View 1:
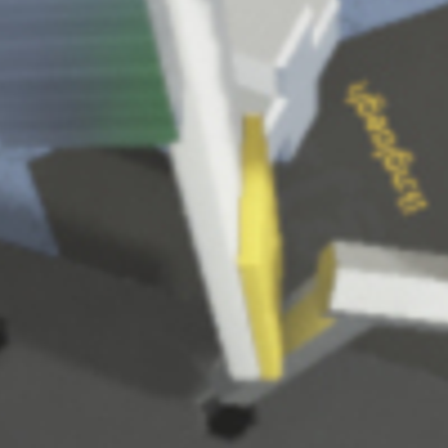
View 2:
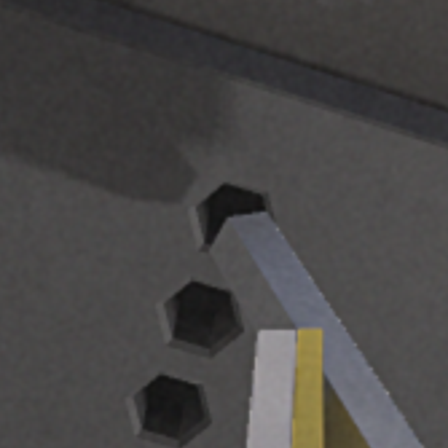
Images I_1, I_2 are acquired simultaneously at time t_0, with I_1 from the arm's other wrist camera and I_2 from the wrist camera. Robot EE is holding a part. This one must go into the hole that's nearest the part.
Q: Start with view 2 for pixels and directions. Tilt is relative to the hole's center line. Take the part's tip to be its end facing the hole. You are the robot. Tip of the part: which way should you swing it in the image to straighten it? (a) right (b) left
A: a
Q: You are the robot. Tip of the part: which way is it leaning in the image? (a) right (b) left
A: b
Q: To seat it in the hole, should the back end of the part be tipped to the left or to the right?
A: left
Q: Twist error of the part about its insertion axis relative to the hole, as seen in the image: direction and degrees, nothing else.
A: counterclockwise 19°
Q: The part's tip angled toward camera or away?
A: toward
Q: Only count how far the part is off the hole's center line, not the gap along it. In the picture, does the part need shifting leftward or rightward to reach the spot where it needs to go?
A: It needs shifting leftward.
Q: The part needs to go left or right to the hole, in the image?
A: Left
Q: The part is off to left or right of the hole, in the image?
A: Right
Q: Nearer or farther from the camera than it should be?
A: nearer
